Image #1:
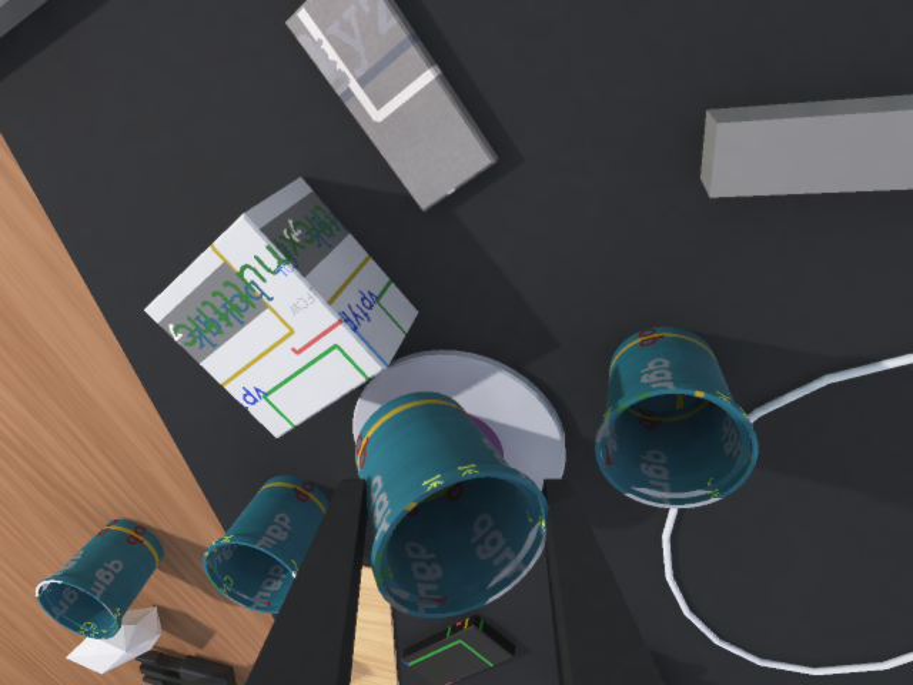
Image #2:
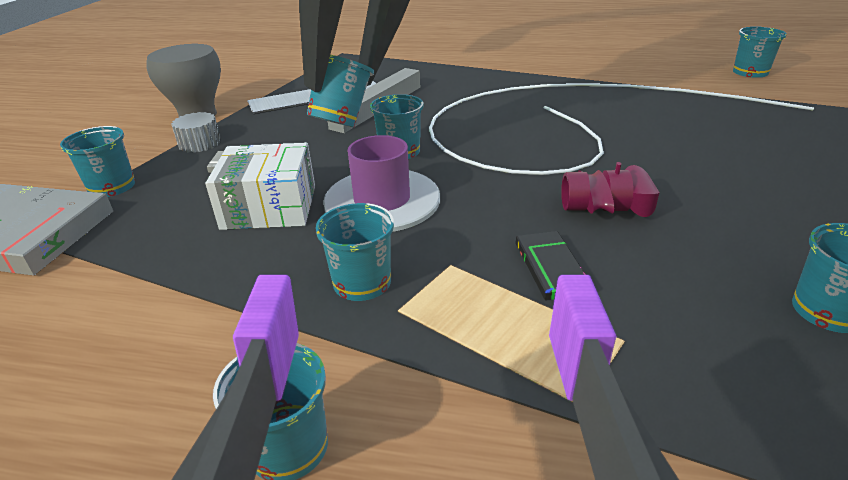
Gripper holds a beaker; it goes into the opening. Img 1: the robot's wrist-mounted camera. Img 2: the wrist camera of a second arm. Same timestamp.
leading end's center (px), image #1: x=414, y=443
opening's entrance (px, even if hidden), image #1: x=427, y=526
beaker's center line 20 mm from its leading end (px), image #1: x=446, y=507
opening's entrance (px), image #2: x=377, y=148
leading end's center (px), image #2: x=330, y=121
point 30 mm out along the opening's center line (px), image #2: x=372, y=88
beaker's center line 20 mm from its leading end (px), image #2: x=339, y=82
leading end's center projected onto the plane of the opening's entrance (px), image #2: x=332, y=133
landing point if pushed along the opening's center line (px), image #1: x=422, y=423
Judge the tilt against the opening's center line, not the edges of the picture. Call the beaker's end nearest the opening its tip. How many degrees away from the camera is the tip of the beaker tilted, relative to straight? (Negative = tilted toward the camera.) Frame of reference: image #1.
13°
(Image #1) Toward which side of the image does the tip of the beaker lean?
Left
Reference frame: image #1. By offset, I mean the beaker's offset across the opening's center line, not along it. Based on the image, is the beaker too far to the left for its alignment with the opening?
Yes
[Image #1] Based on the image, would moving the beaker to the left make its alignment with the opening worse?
Yes
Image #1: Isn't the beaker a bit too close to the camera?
Yes
